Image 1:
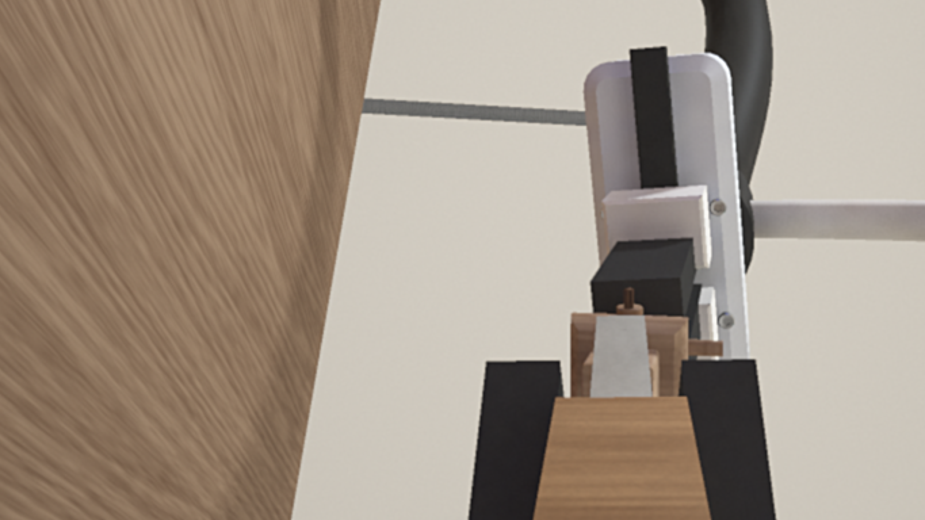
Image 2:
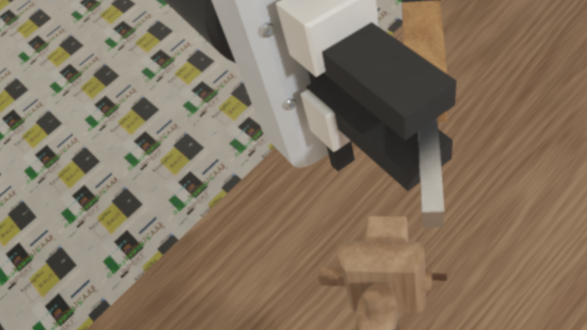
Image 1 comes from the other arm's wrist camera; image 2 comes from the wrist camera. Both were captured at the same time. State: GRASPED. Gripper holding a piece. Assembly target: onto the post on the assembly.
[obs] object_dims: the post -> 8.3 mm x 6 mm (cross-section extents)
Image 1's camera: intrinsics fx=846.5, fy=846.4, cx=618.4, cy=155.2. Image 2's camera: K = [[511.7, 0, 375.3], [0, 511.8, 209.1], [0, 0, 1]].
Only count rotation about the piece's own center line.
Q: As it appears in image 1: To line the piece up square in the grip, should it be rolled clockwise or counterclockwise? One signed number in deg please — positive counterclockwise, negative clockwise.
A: 5
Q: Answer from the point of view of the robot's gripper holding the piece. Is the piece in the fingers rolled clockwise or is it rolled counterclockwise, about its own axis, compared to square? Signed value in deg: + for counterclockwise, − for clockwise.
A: 5
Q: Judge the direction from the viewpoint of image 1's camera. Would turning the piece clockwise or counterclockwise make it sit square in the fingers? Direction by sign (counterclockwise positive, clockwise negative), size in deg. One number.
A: 5
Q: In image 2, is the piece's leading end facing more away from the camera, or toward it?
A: away
